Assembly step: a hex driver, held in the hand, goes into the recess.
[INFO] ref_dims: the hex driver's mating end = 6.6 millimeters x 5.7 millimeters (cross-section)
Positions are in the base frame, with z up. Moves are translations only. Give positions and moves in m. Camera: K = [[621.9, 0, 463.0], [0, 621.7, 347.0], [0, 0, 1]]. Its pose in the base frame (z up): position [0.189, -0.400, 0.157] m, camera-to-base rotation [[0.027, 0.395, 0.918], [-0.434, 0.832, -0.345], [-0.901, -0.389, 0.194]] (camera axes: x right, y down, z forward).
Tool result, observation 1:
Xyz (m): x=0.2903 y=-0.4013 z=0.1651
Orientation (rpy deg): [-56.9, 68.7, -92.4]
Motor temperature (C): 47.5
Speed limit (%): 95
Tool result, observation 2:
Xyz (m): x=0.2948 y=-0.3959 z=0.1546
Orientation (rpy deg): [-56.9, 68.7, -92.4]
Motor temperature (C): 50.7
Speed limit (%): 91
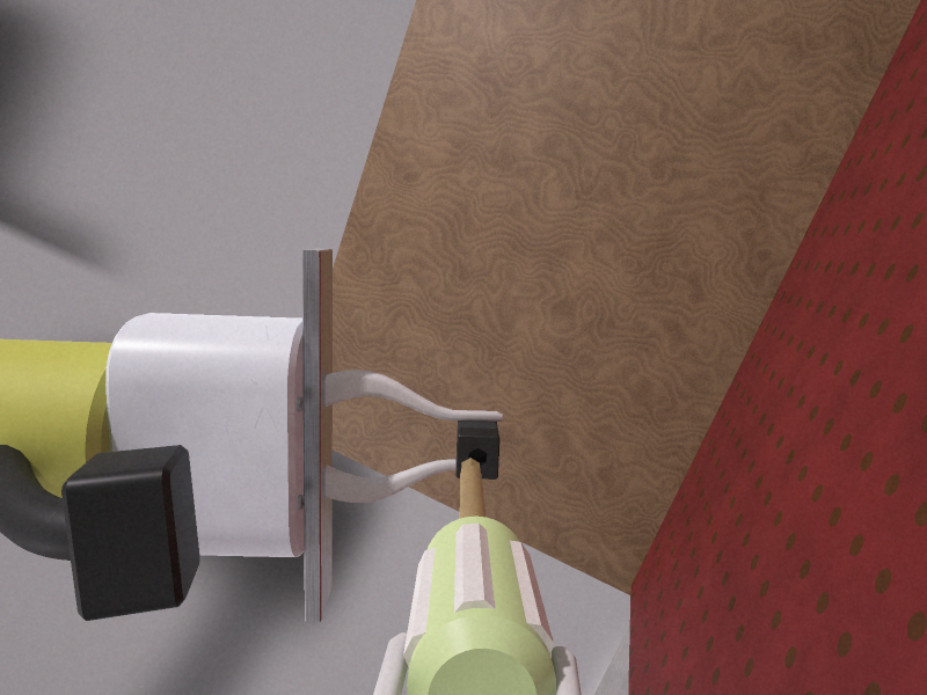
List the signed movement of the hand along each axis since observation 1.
x=0.0045 y=0.0054 z=-0.0105
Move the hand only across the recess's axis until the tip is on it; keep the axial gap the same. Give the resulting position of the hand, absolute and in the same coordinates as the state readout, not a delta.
x=0.2949 y=-0.3970 z=0.1523
